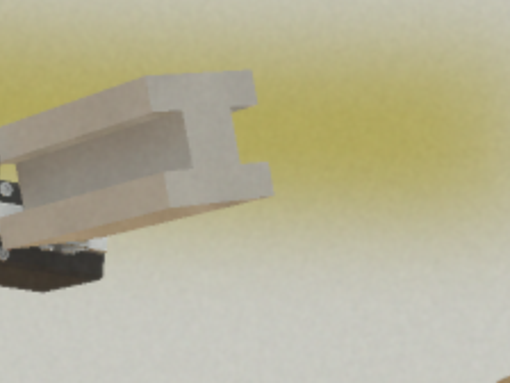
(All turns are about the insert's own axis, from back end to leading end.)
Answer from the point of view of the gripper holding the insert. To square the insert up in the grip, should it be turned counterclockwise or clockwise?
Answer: counterclockwise
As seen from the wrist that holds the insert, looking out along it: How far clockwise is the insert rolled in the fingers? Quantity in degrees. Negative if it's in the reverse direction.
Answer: +15.5
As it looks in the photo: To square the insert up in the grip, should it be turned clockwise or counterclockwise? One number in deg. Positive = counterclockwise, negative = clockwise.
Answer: -15.5
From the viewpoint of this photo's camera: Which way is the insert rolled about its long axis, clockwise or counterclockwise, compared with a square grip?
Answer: counterclockwise
